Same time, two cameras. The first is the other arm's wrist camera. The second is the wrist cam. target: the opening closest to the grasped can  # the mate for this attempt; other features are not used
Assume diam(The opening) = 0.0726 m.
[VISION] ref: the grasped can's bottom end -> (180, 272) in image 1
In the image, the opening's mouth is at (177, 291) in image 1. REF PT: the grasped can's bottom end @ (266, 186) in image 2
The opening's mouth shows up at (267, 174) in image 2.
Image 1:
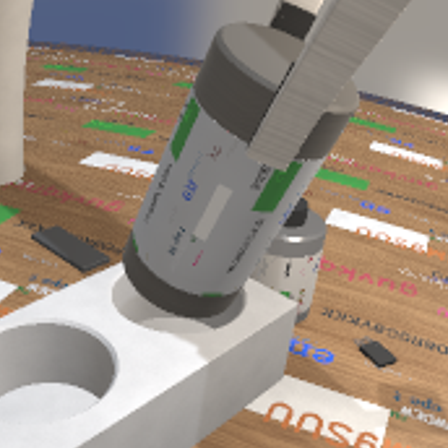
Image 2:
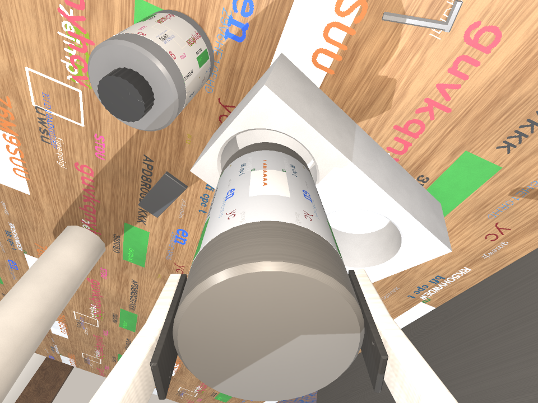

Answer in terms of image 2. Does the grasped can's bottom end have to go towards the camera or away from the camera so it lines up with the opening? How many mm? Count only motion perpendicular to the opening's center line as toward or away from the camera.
1.2 mm away
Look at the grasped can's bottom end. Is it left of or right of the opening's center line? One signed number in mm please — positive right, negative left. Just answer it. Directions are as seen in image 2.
2.1
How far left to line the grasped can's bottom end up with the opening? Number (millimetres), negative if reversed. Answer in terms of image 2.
2.1
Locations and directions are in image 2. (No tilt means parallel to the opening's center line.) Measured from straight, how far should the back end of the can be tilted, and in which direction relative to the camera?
20°, away from the camera
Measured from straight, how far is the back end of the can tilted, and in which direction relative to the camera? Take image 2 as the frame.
20°, toward the camera
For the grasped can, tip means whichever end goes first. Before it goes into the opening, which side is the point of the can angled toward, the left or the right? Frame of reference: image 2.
It's angled toward the left.
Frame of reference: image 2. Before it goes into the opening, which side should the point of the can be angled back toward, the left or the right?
It should be angled back toward the right.
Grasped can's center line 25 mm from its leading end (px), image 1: (196, 240)
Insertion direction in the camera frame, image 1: [-0.07, 0.78, 0.62]
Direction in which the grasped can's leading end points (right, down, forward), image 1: [-0.35, 0.56, 0.75]
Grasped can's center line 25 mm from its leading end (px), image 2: (266, 202)
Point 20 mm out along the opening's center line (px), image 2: (260, 192)
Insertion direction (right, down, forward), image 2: [0.21, -0.67, 0.72]
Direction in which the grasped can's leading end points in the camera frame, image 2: [-0.03, -0.43, 0.90]
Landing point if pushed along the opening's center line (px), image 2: (270, 174)
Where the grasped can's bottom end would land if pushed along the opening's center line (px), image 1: (178, 294)
